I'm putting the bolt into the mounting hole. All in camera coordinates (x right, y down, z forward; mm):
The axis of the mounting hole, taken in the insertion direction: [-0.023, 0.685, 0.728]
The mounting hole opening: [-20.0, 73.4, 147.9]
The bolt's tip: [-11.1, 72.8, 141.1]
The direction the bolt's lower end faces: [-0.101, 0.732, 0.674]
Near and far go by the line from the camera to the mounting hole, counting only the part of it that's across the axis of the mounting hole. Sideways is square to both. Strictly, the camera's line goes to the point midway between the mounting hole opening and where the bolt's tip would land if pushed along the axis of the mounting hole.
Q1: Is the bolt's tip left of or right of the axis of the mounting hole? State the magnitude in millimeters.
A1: 7.4 mm right
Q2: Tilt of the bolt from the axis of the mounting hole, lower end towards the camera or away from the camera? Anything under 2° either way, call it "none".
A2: Towards
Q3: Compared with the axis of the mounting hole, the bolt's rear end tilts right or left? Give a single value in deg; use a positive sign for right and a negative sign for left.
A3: +5
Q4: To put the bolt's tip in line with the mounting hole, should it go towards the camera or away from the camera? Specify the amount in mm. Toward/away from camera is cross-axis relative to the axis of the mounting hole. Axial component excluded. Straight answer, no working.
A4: 6.3 mm away
